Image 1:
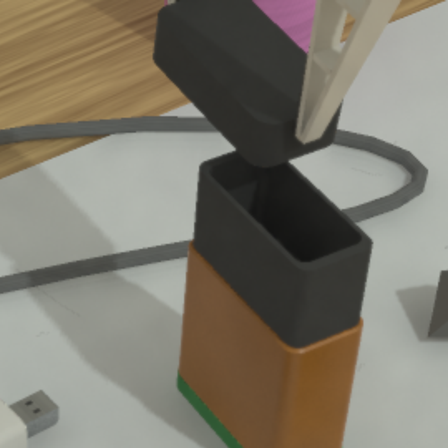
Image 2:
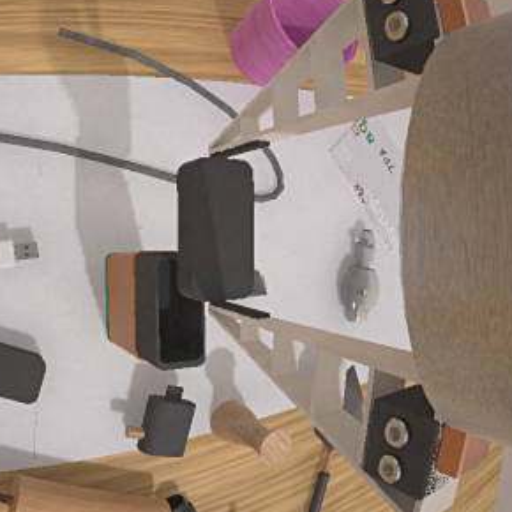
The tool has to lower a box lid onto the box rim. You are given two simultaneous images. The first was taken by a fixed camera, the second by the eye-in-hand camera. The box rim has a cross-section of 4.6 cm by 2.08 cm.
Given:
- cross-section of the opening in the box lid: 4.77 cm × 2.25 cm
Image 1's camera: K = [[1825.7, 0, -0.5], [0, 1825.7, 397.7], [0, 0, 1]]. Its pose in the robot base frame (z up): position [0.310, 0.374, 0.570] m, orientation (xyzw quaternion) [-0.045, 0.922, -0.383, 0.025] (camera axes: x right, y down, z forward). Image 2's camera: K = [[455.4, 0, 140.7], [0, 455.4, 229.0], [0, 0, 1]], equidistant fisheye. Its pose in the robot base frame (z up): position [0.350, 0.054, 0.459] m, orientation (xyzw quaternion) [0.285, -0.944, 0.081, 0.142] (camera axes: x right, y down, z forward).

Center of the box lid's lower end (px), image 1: (241, 97)
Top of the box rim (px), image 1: (283, 204)
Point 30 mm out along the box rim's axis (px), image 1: (297, 99)
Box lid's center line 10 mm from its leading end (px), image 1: (247, 64)
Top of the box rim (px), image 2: (181, 310)
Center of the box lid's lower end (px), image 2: (207, 229)
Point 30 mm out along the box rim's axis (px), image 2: (217, 319)
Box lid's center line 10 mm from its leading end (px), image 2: (220, 229)
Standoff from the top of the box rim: 8.6 mm
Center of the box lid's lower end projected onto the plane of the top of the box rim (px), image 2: (197, 231)
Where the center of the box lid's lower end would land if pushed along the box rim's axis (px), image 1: (239, 125)
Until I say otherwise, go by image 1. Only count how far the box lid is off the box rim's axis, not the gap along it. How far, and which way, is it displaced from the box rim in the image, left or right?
12.8 mm left
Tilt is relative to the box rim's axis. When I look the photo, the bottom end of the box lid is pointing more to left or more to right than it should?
left
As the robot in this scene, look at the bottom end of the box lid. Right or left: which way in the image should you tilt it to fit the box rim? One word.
right
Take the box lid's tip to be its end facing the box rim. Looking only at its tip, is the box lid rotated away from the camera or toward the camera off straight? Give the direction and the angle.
Away from the camera, 3°
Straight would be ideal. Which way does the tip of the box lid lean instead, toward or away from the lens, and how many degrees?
Away from the lens, 3°
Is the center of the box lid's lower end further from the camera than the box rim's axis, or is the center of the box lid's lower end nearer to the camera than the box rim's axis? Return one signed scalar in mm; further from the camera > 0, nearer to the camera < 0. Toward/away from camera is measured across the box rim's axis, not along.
29.2
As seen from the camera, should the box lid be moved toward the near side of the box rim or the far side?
near
